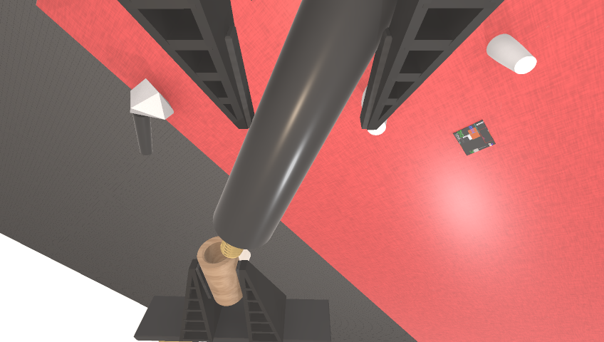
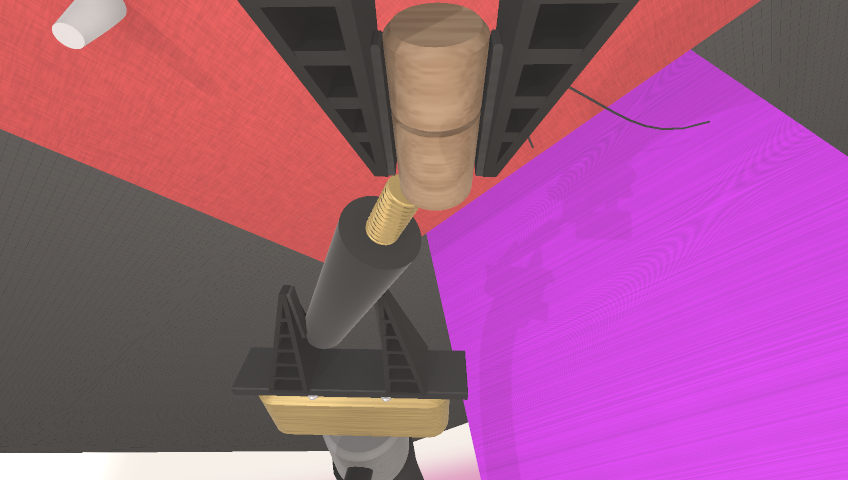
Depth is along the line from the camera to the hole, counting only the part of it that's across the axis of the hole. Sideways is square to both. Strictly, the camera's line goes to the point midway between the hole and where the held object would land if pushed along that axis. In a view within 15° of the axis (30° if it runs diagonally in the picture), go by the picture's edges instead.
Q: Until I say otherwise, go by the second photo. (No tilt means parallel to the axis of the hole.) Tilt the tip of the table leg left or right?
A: Left

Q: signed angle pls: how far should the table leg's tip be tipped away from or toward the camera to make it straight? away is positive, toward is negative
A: +2°

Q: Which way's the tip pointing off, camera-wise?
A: Toward the camera.

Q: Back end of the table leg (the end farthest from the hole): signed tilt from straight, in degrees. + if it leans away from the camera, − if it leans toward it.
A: 2°

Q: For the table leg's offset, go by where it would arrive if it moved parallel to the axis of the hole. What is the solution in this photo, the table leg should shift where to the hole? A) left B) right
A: B

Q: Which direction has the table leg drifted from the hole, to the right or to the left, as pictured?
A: It has drifted to the left.
